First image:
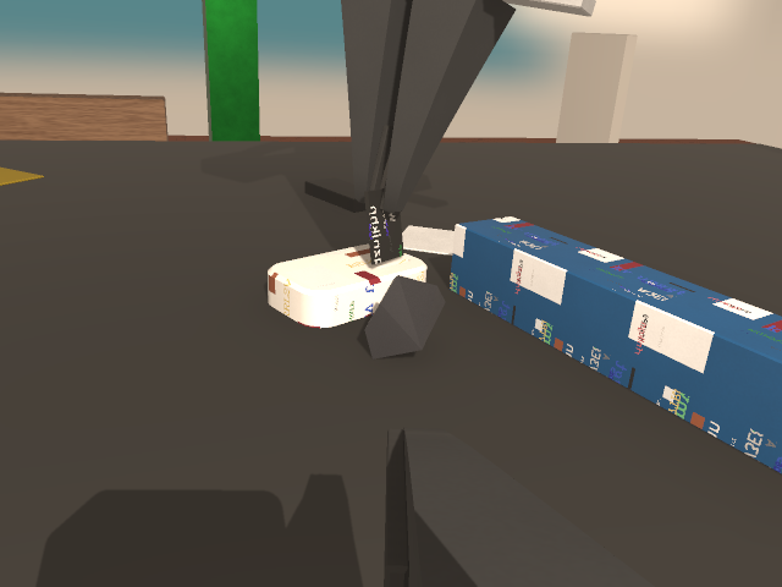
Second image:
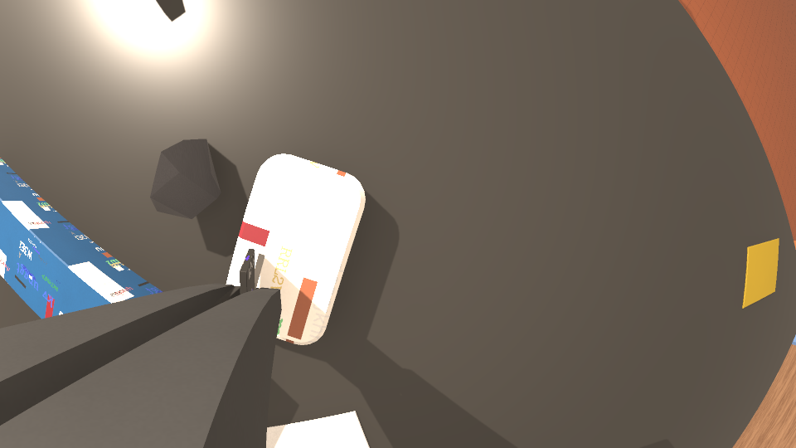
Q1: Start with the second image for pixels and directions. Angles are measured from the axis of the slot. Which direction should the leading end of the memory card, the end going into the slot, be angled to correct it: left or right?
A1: right
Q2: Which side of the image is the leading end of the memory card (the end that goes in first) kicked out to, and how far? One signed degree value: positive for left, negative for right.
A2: 13°
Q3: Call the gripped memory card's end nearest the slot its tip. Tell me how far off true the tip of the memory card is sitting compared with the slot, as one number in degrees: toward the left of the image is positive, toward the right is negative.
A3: 13°
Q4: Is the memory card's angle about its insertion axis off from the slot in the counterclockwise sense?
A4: Yes.
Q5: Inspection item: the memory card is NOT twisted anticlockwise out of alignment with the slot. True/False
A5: False
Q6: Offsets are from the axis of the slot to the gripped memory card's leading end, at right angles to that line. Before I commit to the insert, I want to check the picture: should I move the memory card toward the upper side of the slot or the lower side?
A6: Move it toward the lower side in the picture.
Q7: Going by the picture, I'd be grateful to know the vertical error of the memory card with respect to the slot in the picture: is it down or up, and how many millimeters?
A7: Up, 2.1 mm
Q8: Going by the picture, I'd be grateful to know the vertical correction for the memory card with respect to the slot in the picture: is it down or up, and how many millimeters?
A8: Down, 2.1 mm
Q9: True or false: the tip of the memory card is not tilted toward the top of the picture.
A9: False
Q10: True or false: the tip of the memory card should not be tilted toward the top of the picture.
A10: True
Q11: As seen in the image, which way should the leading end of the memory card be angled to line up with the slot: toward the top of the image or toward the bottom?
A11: bottom
